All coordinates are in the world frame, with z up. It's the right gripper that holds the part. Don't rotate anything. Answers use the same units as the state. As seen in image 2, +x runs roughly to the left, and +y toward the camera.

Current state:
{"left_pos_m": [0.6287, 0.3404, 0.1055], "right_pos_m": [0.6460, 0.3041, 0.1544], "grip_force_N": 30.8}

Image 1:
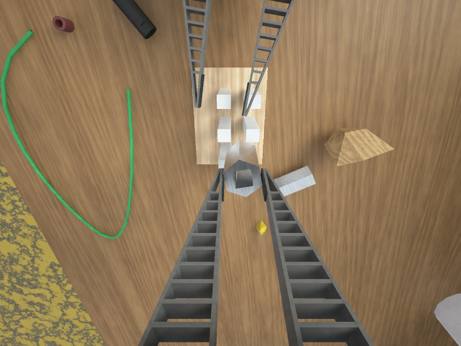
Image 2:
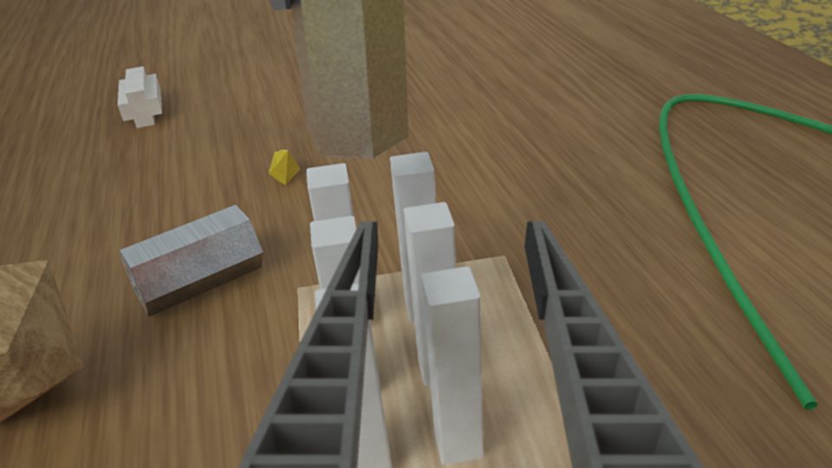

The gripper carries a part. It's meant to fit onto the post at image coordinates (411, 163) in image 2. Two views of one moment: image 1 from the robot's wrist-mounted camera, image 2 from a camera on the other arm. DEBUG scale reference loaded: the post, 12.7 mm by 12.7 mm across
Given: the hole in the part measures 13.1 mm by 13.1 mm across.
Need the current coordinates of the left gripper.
[0.6287, 0.3404, 0.1055]
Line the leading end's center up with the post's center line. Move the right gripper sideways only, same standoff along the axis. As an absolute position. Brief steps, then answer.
Now at [0.6460, 0.3041, 0.1544]
Move by [-0.0166, -0.0191, 0.0000]
x: 0.6460 - 0.0166 = 0.6294
y: 0.3041 - 0.0191 = 0.2850
z: 0.1544 + 0.0000 = 0.1544
Final answer: [0.6294, 0.2850, 0.1544]
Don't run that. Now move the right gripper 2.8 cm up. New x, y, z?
[0.6460, 0.3041, 0.1824]
